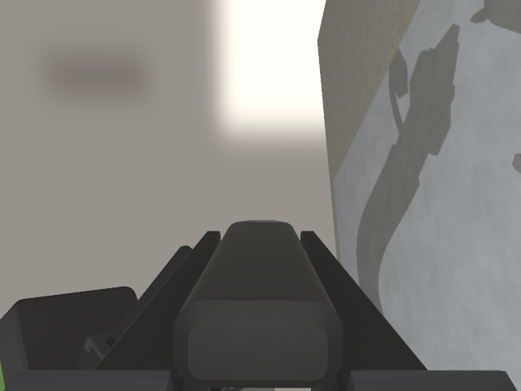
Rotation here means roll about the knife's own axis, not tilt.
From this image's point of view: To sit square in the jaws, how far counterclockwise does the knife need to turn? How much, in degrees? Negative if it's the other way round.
0
